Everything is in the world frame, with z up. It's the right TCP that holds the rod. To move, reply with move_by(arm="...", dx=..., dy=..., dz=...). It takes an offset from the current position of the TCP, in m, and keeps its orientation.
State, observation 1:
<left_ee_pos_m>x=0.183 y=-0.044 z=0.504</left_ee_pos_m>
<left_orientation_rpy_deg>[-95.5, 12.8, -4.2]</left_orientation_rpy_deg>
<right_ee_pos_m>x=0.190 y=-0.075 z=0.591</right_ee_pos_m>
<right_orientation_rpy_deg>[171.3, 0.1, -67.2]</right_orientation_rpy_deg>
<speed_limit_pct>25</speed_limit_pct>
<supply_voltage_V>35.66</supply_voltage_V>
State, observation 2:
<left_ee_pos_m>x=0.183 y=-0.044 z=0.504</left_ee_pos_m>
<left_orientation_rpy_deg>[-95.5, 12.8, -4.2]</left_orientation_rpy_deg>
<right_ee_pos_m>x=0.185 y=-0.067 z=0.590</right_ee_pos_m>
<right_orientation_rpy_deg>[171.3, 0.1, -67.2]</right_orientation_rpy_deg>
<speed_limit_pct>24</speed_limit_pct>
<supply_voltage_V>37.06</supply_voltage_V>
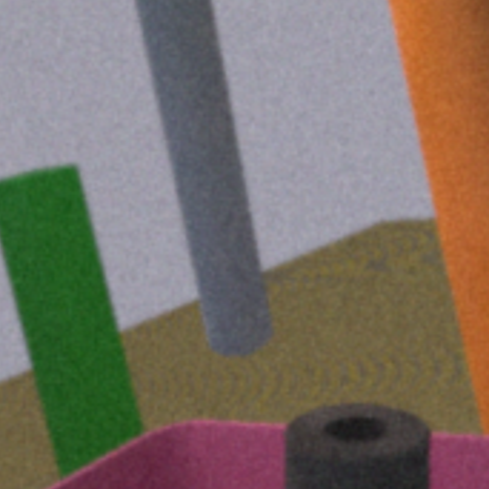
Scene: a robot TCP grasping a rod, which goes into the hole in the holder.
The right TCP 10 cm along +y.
move_by(arm="right", dx=0.000, dy=0.100, dz=0.000)
